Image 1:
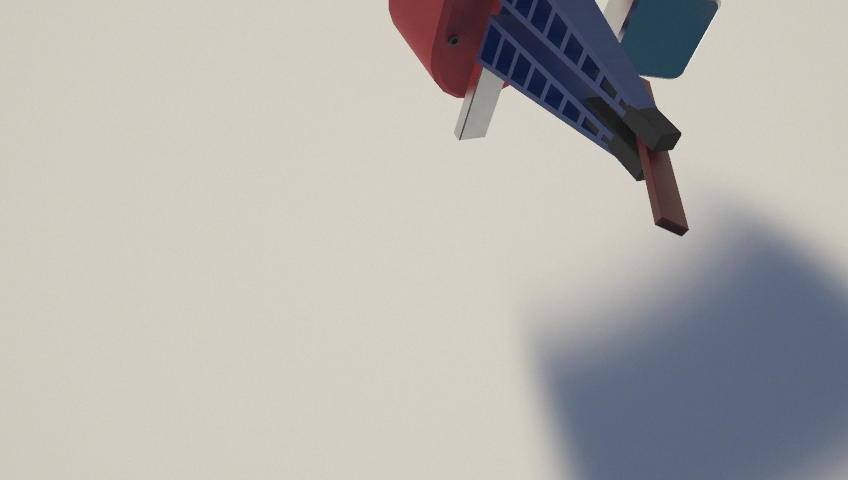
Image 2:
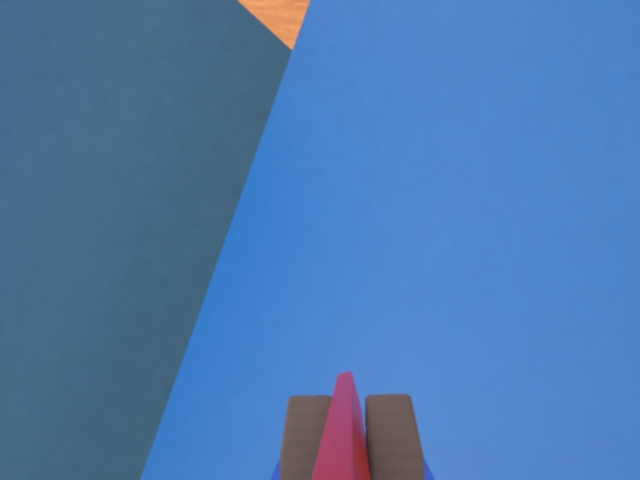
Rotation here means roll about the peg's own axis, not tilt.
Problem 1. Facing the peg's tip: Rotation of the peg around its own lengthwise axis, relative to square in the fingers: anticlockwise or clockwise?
Clockwise
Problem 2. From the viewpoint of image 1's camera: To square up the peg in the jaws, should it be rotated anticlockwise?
Yes
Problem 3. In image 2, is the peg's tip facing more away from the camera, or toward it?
Away
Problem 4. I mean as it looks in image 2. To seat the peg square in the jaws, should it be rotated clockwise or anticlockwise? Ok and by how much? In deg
Clockwise, 13°
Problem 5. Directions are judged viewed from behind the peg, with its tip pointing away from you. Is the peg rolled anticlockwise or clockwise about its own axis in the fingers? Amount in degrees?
Anticlockwise, 13°
